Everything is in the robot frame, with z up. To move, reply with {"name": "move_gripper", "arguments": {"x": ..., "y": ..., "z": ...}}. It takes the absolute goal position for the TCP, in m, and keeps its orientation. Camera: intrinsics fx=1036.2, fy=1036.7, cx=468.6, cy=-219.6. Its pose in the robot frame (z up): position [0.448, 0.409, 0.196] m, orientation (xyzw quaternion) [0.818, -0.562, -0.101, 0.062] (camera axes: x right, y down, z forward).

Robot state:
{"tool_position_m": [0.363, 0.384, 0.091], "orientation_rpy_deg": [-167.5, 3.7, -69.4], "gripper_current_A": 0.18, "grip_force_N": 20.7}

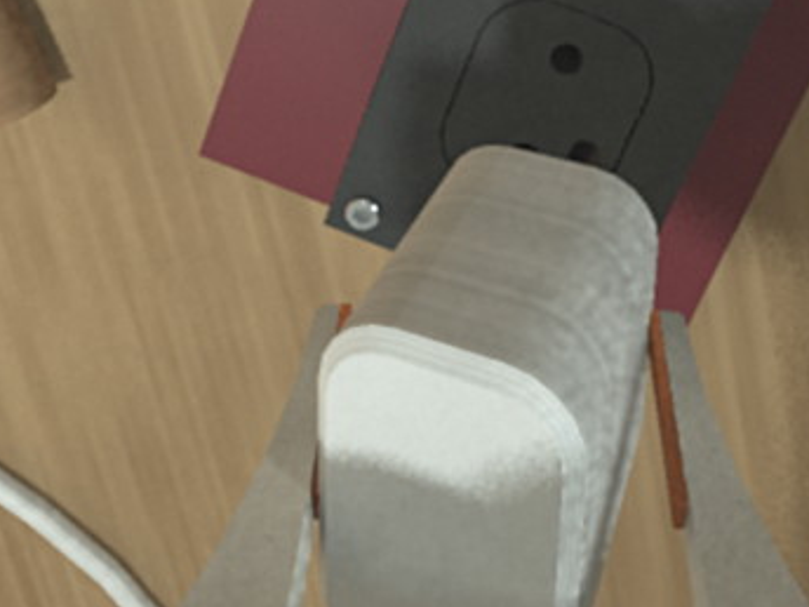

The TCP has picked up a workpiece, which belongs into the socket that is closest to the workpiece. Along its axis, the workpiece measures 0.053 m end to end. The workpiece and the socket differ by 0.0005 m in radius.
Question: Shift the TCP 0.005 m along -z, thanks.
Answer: {"name": "move_gripper", "arguments": {"x": 0.363, "y": 0.384, "z": 0.086}}
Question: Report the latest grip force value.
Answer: 20.7 N
